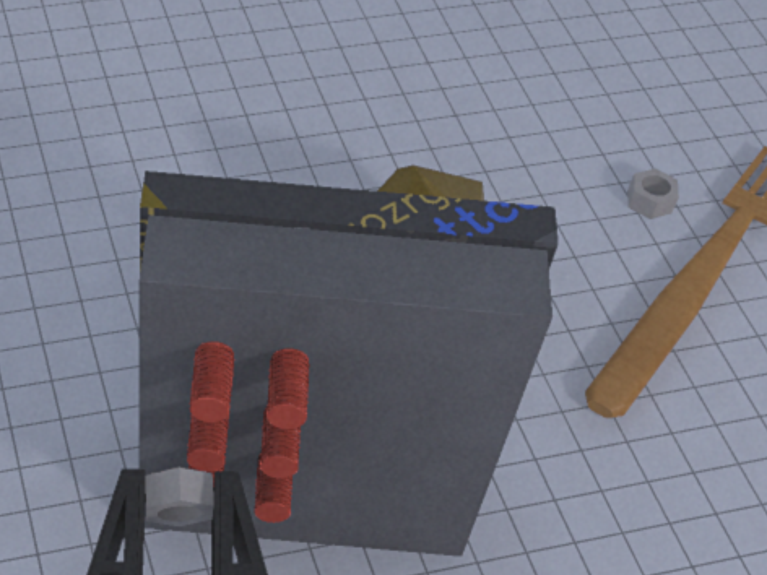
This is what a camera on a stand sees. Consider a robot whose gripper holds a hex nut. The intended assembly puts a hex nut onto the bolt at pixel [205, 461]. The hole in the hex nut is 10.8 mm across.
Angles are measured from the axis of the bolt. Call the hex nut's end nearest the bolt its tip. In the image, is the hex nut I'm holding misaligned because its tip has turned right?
No
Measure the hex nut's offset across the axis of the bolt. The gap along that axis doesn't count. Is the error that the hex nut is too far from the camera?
No
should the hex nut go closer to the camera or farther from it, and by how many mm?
farther from the camera, 10.8 mm
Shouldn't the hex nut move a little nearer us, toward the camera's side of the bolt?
No
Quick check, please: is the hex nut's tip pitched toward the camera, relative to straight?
Yes
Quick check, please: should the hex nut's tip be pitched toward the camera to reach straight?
No
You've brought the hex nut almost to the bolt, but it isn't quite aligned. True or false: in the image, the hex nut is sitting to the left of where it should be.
True
